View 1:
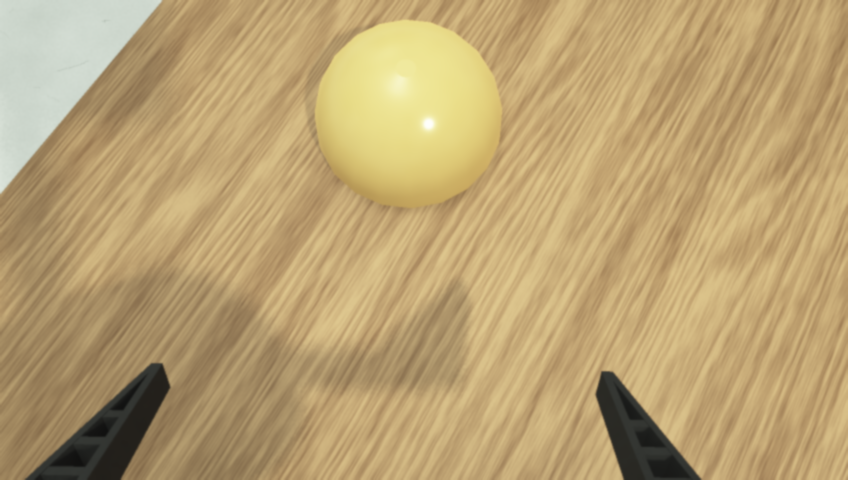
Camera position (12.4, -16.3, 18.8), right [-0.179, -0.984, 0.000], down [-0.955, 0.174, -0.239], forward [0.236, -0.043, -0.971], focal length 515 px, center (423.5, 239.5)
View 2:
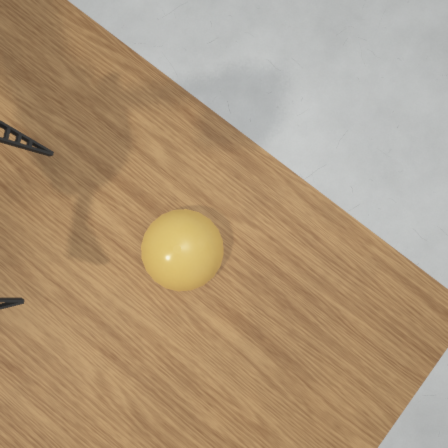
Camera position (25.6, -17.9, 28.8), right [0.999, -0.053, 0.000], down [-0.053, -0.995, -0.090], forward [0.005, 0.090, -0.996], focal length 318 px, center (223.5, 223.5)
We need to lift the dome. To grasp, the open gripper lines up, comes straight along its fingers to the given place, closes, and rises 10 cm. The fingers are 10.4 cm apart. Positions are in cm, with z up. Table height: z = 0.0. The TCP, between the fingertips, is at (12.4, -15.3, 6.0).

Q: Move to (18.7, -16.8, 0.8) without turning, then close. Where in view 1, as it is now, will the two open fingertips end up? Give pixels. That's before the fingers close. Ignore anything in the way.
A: (264, 190) and (547, 194)

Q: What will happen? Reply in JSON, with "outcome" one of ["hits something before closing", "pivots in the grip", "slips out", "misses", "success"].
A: {"outcome": "slips out"}

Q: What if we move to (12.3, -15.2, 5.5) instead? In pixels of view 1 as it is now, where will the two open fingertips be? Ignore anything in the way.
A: (172, 377) and (589, 384)

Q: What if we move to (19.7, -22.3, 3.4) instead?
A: (406, 107) and (724, 112)

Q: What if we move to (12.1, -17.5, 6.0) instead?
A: (261, 366) and (691, 374)

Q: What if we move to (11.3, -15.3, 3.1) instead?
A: (216, 412) and (576, 419)
